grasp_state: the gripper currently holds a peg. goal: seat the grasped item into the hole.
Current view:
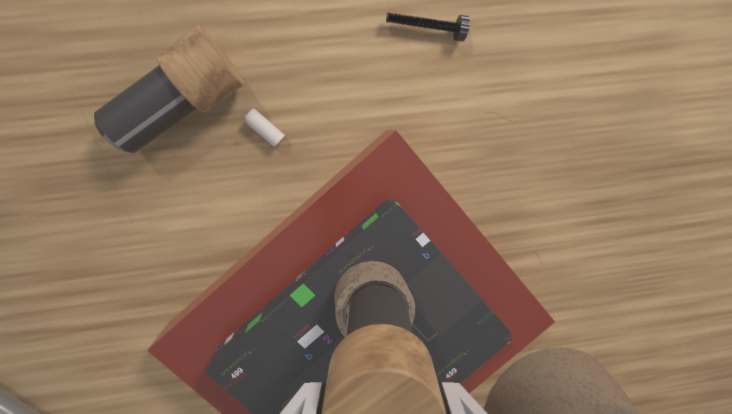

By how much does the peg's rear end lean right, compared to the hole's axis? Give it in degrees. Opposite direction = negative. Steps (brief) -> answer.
Tip at [377, 311]
30 mm back along its center line: [380, 367]
If it were straight, that would be at [394, 366]
The difference has a component of 12.9 px left
At about 4.17 px/mm, that's 12.9 / 4.17 = 3.1 mm
Its rear end leans asin(3.1 / 30) = 6° that way, so its tip points right
Final answer: -6

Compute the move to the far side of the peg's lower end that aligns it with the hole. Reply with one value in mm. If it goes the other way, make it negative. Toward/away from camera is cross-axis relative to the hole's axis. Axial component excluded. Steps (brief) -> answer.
Tip at [377, 311], hole at [375, 312]
Gap along the axis ≈ 6.7 mm
Pushed straight in, it lands at [375, 301]
Its miss has a component of 10.1 px to the near side
Scale that way ≈ 2.81 px/mm
Offset = 10.1 / 2.81 = 3.6 mm
Final answer: +3.6

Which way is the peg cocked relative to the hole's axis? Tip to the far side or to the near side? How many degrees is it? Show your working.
Tip at [377, 311]
30 mm back along its center line: [380, 367]
If it were straight, that would be at [394, 366]
The difference has a component of 3.2 px to the near side
At about 3.7 px/mm, that's 3.2 / 3.7 = 0.9 mm
Its rear end leans asin(0.9 / 30) = 2° that way, so its tip points to the far side
Final answer: 2° to the far side

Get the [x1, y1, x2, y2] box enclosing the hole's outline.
[345, 284, 405, 339]

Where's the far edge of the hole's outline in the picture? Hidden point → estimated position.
[383, 338]

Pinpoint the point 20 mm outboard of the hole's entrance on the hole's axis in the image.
[384, 344]

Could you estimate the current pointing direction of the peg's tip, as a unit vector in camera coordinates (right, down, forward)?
[0.00, -0.20, 0.98]

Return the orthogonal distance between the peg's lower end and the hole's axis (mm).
3.7
